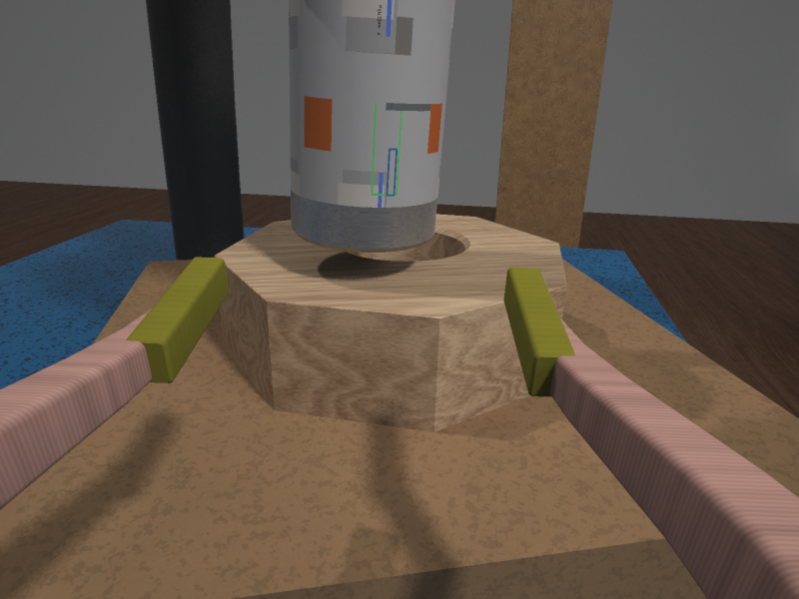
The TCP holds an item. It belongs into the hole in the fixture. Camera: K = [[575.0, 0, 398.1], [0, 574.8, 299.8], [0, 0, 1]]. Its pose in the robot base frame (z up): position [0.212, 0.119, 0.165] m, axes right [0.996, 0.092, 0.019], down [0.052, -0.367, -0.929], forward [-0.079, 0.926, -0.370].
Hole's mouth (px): (402, 240)
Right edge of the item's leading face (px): (428, 236)
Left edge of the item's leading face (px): (297, 229)
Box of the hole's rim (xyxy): [339, 224, 465, 259]
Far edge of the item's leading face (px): (365, 216)
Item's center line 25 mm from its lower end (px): (366, 161)
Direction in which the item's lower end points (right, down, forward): [-0.06, 0.92, 0.38]
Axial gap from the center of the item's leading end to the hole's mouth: 12.6 mm
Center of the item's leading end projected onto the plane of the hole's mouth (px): (363, 265)
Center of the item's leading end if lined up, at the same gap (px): (402, 211)
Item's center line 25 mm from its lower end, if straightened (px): (363, 161)

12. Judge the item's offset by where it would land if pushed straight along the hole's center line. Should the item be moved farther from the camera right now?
Yes

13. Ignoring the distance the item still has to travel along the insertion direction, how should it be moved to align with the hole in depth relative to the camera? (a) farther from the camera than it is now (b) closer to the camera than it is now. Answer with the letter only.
a

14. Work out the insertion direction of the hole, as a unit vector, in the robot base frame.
[0.00, 0.00, -1.00]

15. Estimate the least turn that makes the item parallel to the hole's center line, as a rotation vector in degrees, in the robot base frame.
[0, -2, 0]

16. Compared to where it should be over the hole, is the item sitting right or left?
left

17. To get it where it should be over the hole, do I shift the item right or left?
right

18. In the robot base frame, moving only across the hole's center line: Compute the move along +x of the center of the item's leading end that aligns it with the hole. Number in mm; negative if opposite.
11.1

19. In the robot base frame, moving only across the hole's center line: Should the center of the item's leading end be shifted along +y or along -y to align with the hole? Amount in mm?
36.2 mm +y

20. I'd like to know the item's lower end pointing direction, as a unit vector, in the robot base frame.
[-0.04, 0.00, -1.00]

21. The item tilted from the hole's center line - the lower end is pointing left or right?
Left
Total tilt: 2.5°
